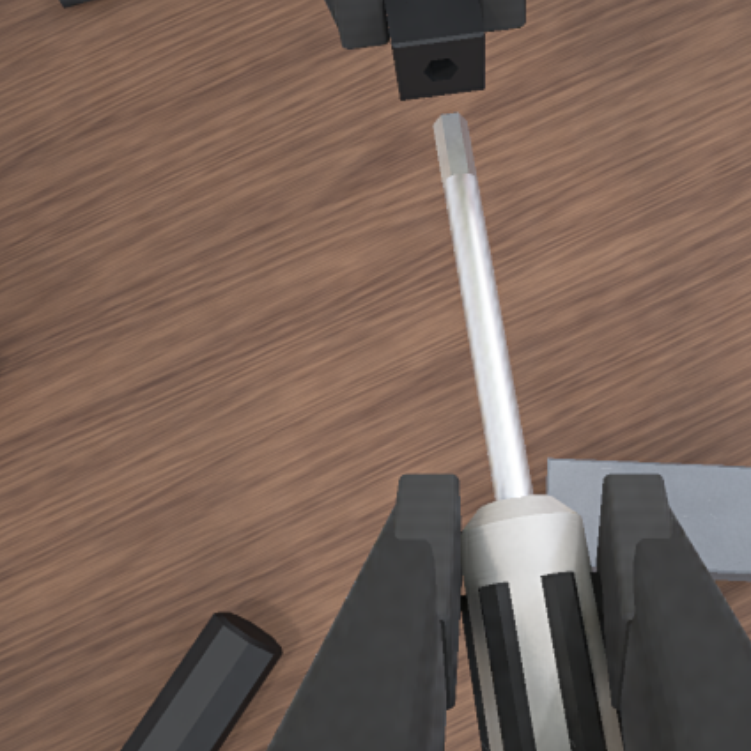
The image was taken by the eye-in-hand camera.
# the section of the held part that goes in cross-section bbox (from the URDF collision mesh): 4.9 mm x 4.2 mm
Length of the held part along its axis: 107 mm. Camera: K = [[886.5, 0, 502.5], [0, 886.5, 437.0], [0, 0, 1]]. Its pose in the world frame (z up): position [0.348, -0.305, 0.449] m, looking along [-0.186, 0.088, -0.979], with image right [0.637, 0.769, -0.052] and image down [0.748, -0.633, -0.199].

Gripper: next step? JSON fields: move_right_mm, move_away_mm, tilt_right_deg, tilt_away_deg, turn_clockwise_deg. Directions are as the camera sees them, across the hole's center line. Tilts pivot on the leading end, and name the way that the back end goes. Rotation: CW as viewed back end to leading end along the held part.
{"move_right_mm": 0.0, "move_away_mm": 0.0, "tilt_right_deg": 0, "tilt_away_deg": 0, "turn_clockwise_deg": -1}
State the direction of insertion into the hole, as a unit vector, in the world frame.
[-0.86, 0.50, -0.05]
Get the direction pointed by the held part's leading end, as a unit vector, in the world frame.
[-0.86, 0.50, -0.06]
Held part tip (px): (449, 121)
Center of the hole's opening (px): (441, 70)
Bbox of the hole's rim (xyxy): [424, 58, 457, 81]
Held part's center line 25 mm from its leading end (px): (477, 281)
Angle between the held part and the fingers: 37.5°
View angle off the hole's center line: 52.2°
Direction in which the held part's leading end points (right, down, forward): [-0.16, -0.95, 0.27]
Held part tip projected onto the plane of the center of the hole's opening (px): (440, 69)
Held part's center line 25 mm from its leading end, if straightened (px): (477, 281)
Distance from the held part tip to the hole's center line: 0 mm
